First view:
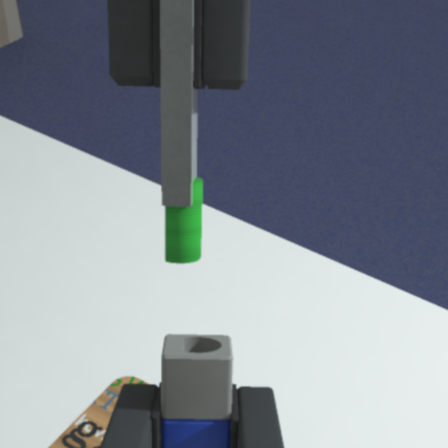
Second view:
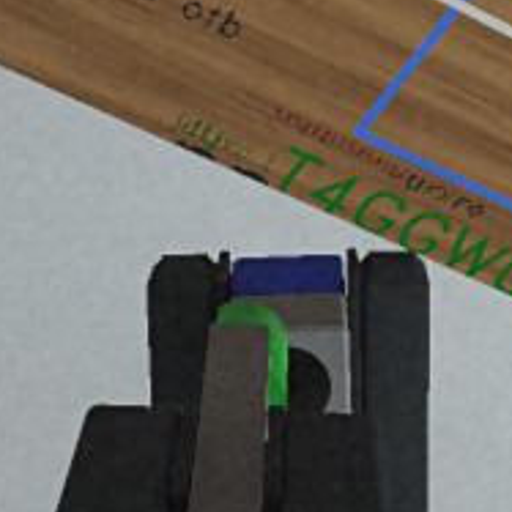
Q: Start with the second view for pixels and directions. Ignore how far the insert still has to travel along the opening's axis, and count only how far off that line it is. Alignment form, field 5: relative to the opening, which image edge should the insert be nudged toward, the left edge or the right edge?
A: Right edge
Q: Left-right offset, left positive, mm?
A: 3.9 mm
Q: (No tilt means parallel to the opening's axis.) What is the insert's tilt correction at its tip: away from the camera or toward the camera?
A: The tip needs 4° away from the camera.
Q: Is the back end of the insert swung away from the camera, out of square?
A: Yes
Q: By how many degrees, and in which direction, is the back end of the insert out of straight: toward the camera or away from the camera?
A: 4°, away from the camera
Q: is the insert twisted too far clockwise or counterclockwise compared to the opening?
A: clockwise
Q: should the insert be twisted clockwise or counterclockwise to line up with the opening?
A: counterclockwise
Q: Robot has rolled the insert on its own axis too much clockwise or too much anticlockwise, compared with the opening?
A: clockwise
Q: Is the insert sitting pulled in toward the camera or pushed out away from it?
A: Pulled in toward the camera, 7.8 mm.
